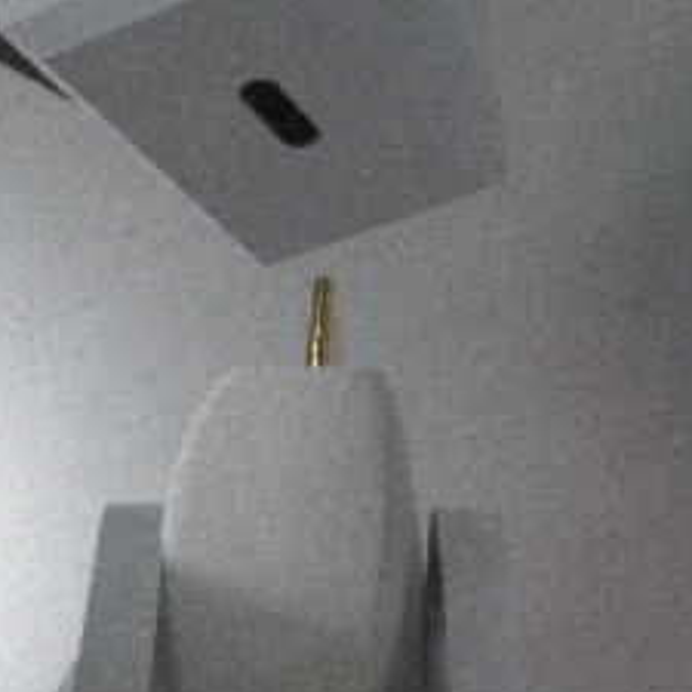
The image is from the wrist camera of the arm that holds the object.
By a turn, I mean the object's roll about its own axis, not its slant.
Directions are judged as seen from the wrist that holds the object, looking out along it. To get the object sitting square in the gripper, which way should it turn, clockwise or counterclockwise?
clockwise
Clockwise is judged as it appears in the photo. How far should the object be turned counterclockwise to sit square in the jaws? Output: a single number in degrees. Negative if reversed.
-7
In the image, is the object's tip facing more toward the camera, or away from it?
away
